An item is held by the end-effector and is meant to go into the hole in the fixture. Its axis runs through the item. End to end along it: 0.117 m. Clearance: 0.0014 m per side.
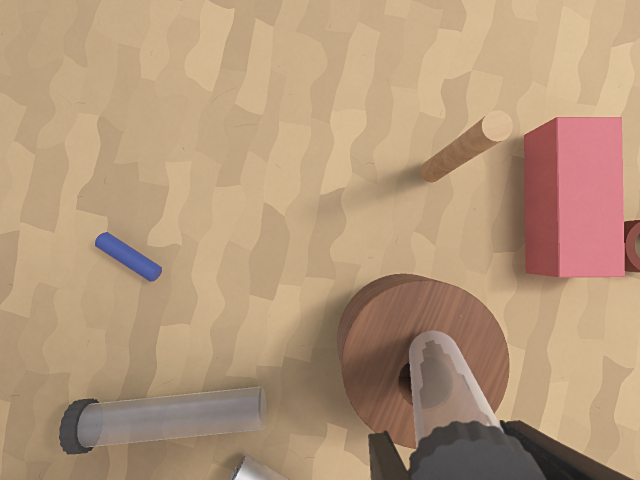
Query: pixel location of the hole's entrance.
(424, 383)

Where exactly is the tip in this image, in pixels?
(433, 354)

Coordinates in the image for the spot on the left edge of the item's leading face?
(411, 353)

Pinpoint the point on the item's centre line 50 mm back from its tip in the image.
(444, 392)

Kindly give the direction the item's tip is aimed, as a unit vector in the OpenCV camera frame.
[0.20, 0.00, 0.98]

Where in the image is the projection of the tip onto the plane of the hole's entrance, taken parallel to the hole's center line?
(430, 351)

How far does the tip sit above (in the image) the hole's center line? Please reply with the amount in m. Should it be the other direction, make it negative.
0.017

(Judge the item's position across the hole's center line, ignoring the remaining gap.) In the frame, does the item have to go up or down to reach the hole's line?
It has to go down in the frame.

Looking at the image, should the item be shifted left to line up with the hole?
Yes

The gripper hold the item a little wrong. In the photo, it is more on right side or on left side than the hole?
Right side

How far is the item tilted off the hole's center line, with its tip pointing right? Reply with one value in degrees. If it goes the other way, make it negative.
12

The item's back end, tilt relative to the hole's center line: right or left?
Left

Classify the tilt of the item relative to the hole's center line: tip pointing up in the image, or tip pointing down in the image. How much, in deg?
Up, 1 degree

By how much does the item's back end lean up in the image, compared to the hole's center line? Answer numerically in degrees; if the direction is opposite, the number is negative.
-1
